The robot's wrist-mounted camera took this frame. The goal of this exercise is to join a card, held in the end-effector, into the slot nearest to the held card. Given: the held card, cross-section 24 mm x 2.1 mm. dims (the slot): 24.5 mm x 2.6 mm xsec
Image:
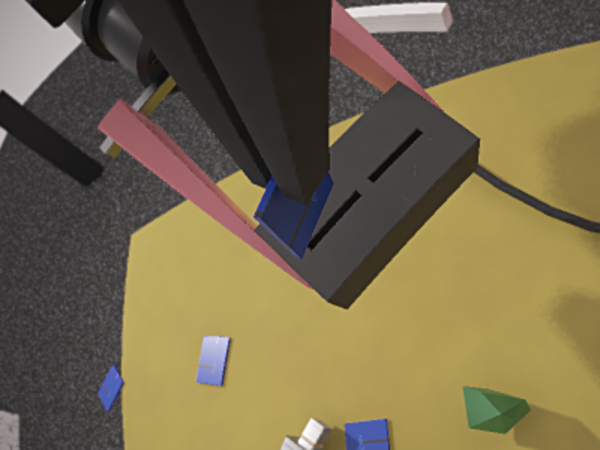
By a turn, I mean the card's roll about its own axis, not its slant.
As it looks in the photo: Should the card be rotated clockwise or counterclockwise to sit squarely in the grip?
clockwise

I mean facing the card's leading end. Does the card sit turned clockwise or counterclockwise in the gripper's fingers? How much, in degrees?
clockwise, 6°

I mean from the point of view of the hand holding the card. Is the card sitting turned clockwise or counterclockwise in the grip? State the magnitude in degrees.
counterclockwise, 6°
